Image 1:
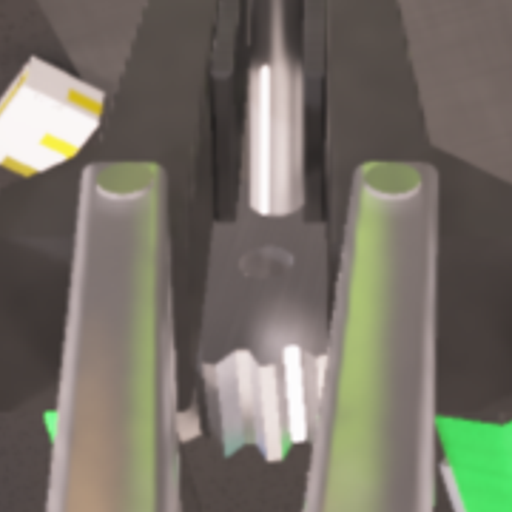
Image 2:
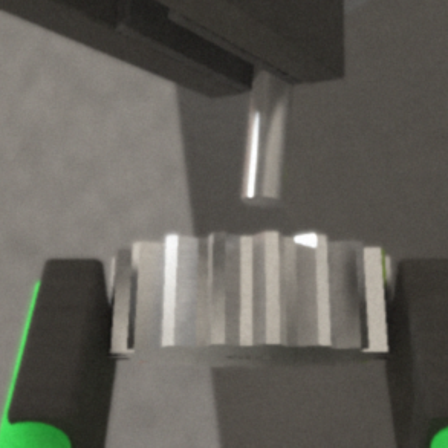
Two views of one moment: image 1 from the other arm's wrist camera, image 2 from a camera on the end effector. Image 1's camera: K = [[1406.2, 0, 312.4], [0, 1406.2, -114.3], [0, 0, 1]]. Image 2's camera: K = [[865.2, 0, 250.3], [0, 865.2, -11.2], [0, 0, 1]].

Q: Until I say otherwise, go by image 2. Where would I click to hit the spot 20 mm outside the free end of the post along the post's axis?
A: (251, 342)
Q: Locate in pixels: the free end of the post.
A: (263, 201)
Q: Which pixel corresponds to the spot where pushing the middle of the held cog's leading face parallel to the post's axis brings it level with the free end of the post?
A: (256, 202)
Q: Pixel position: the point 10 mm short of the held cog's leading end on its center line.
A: (250, 332)
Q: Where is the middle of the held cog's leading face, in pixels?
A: (250, 260)
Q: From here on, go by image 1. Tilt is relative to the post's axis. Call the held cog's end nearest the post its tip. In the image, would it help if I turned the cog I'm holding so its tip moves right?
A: Yes
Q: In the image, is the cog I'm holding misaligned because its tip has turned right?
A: No
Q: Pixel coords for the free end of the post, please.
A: (276, 201)
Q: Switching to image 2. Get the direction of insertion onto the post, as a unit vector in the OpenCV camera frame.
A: [0.09, -0.88, 0.46]
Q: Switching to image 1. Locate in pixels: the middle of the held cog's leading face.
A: (266, 262)
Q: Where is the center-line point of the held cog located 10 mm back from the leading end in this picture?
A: (271, 327)
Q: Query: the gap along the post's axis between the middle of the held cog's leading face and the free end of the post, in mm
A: 8.6
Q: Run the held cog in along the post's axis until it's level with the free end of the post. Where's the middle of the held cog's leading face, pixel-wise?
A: (266, 201)
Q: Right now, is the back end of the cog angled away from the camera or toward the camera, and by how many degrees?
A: Away from the camera, 3 degrees
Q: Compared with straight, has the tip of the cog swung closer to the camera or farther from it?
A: closer
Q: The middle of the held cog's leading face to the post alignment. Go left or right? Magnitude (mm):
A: 1.2 mm right
